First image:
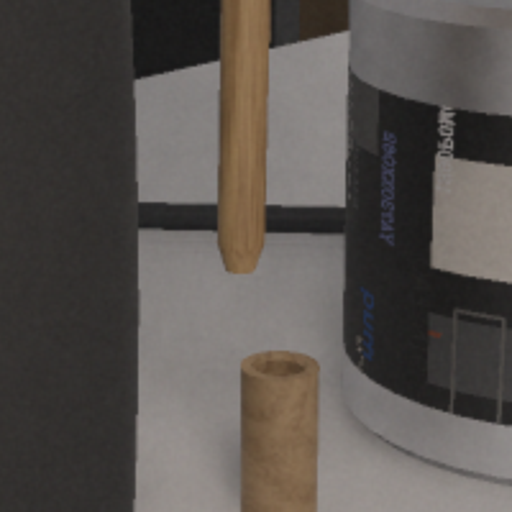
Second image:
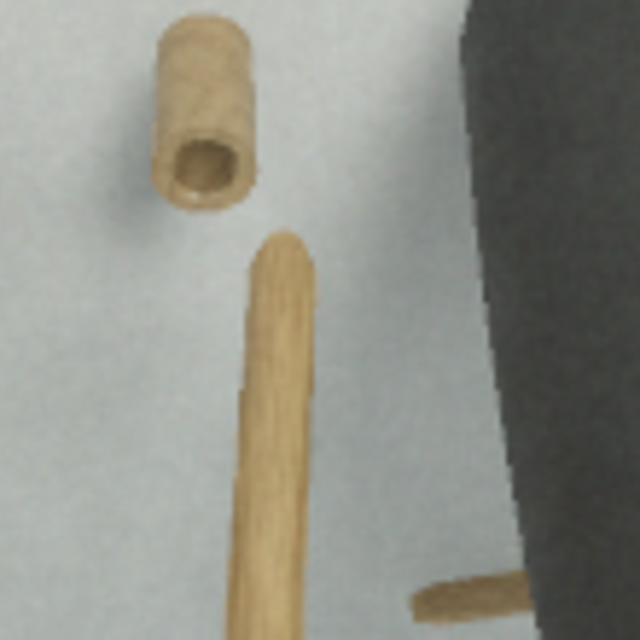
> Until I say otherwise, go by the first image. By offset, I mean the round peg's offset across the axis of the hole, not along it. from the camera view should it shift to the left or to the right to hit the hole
to the right
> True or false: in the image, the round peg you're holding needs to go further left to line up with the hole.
False
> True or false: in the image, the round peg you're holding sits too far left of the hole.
True
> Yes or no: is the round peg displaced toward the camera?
Yes
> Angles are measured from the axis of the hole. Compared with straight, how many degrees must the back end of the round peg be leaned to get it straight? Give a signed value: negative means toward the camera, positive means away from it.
-5.3°
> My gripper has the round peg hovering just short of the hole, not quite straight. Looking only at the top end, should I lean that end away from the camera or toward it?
Toward the camera.
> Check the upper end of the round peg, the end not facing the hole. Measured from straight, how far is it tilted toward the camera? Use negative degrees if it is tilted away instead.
-5.3°
